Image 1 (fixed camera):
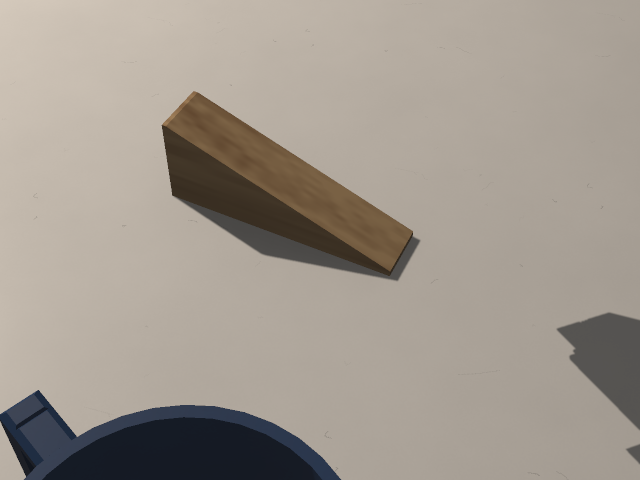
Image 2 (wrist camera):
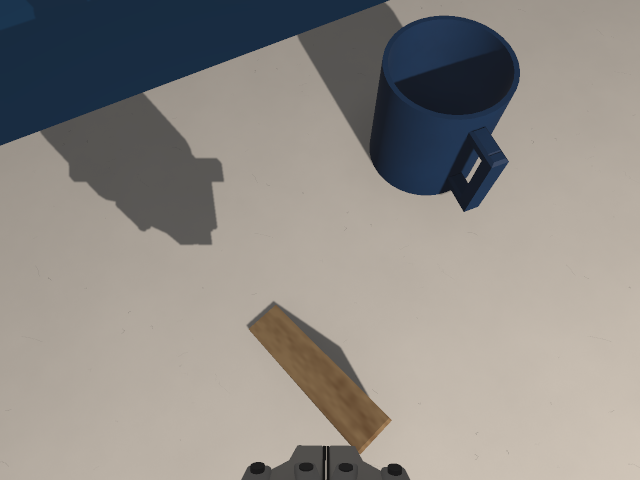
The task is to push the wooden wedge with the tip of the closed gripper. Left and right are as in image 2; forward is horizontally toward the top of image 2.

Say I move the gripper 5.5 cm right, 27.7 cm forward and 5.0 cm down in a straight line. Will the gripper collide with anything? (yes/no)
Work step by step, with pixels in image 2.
Path of the gripper's tip: [325, 478] to [401, 25]
Height above the table: 13.0 cm to 8.0 cm
After 20.9 cm, a finger hits the mug at [406, 102].
Answer: yes
